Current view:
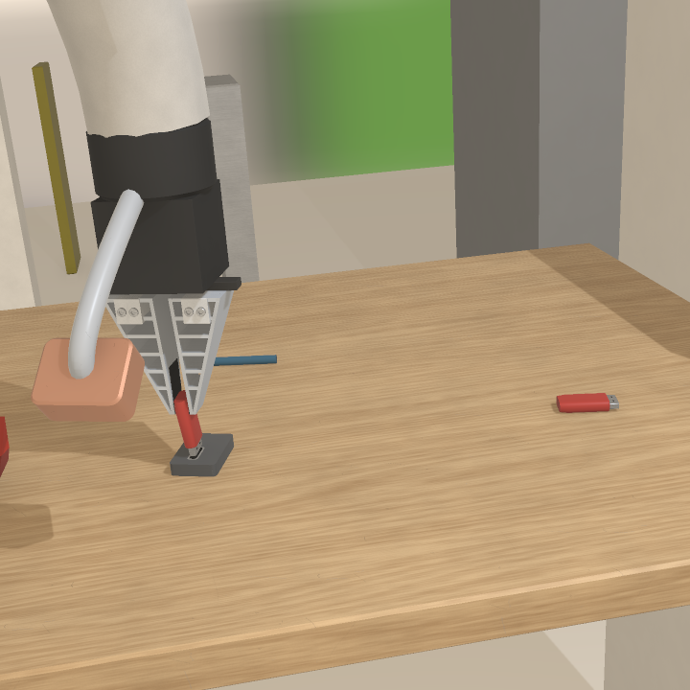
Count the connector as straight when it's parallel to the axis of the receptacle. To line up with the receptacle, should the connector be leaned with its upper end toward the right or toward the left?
Its upper end should be leaned toward the right.
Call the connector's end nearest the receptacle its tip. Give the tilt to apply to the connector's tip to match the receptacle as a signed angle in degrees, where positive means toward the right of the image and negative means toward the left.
-7°
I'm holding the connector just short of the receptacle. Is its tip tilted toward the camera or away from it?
Away from the camera.
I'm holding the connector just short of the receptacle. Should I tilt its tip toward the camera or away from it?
Toward the camera.
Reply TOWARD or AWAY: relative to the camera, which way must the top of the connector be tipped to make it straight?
AWAY
